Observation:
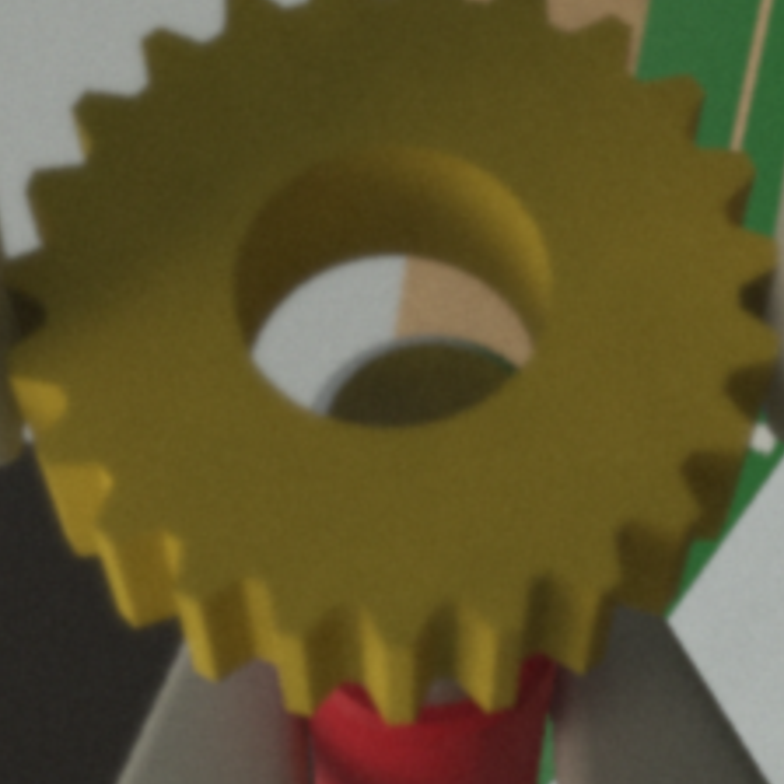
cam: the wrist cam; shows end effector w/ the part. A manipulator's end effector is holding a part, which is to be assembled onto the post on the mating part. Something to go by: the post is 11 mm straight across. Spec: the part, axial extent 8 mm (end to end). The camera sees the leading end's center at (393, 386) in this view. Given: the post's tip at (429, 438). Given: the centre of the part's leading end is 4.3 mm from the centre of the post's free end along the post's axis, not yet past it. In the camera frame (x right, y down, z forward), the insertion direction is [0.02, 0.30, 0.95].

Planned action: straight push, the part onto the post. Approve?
No. Shift the part 1.5 mm to the right. Then push it straight on.

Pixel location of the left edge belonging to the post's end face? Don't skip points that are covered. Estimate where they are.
(322, 439)

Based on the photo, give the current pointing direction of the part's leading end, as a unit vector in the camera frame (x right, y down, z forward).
[0.02, 0.29, 0.96]

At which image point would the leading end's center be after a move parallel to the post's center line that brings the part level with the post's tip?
(394, 435)

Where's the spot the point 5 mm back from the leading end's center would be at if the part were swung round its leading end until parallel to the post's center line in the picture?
(391, 322)
